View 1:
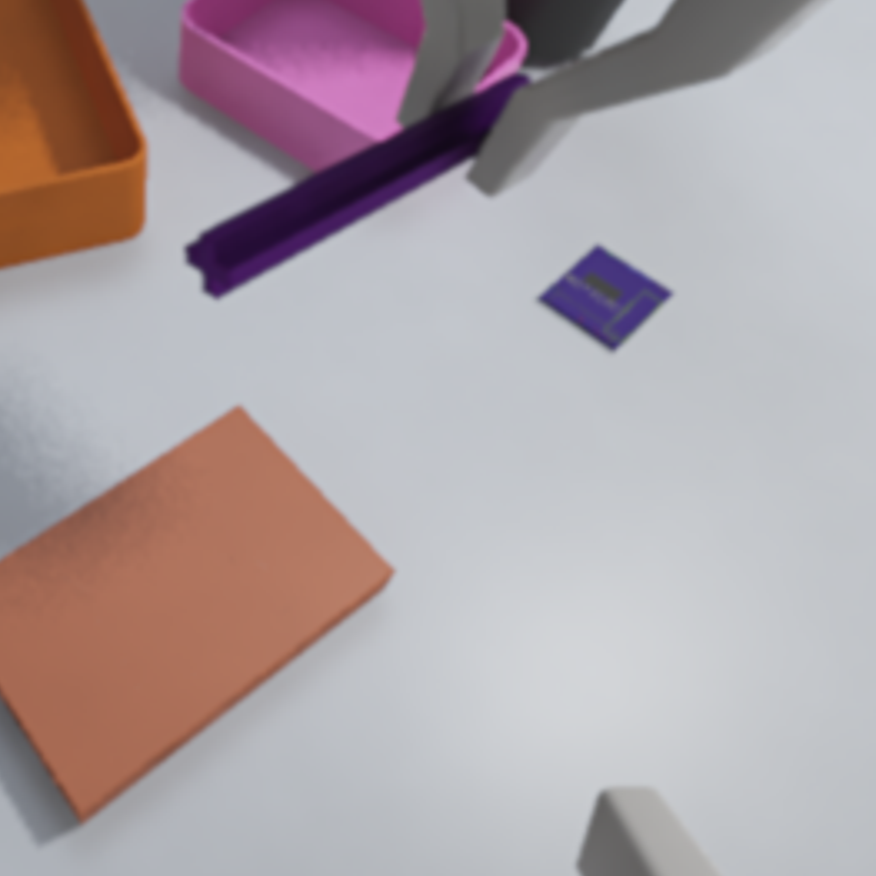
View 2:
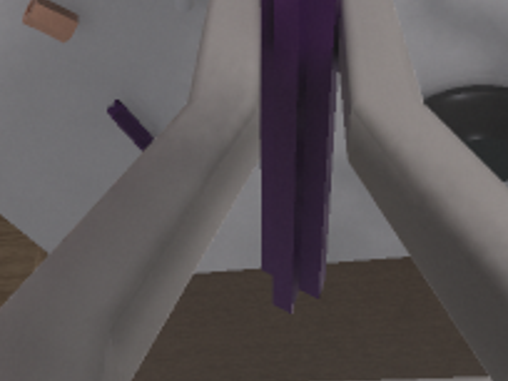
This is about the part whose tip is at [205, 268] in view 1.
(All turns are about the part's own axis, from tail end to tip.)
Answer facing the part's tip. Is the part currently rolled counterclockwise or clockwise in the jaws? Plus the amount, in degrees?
Counterclockwise, 23°
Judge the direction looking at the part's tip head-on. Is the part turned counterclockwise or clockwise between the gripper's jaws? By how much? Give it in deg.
Counterclockwise, 23°
